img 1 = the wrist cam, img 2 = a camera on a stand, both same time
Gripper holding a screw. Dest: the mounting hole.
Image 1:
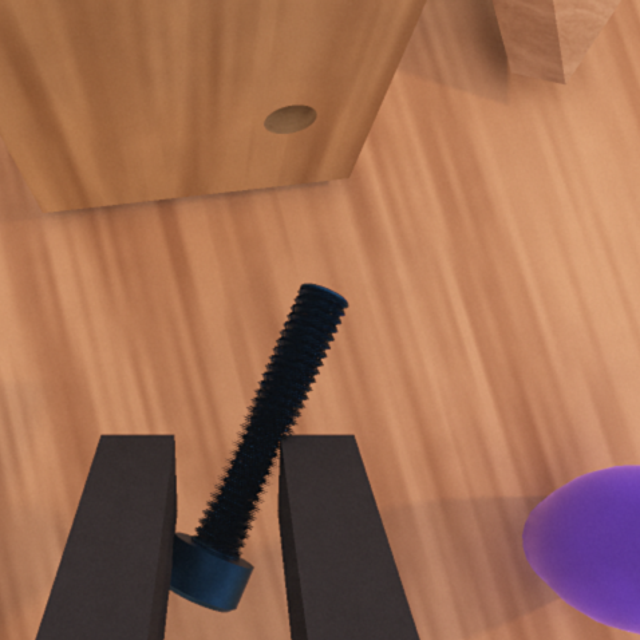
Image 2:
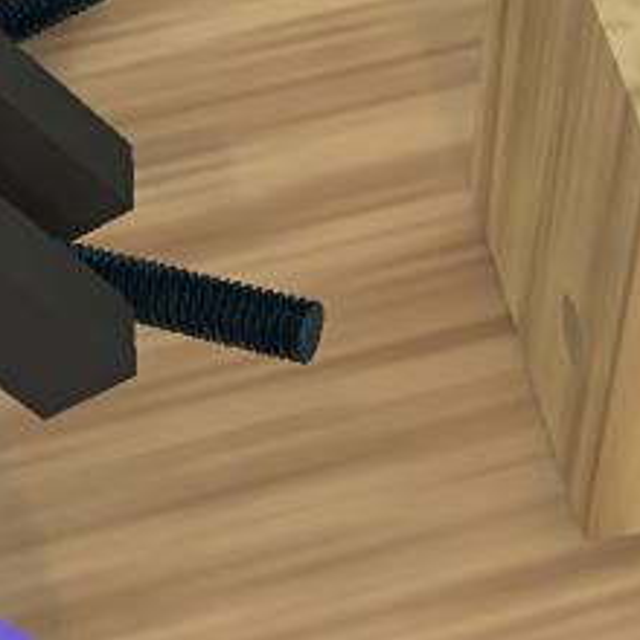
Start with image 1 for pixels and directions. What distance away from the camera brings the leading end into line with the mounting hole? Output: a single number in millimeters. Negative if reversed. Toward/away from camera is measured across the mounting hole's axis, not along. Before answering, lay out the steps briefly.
Image 1: leading end at (325, 294), mounting hole at (290, 120)
Image 2: leading end at (313, 333), mounting hole at (571, 330)
Let g be the gap along the axis, d the offset away from image 1's camera, and s the offset to the right in image 1
s ≈ 1.1 mm
In image 1 it looks 24.6 mm out along the axis: 0.88 g + 0.48 d = 24.6
In image 2 it looks -4.2 mm across the axis (down is positive): 0.74 d + 0.68 s = -4.2
Solving: g = 31.6 mm, d = -6.7 mm
Answer: 6.7
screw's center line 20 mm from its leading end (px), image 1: (271, 418)
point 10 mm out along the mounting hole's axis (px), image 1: (299, 177)
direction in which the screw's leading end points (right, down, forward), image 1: [0.40, -0.91, 0.07]
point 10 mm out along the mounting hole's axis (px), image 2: (490, 342)
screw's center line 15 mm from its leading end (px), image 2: (193, 304)
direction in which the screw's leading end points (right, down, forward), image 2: [0.94, 0.22, -0.27]
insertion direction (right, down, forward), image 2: [0.98, -0.14, 0.14]
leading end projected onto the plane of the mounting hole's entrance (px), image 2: (576, 293)
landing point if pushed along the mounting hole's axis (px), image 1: (293, 96)
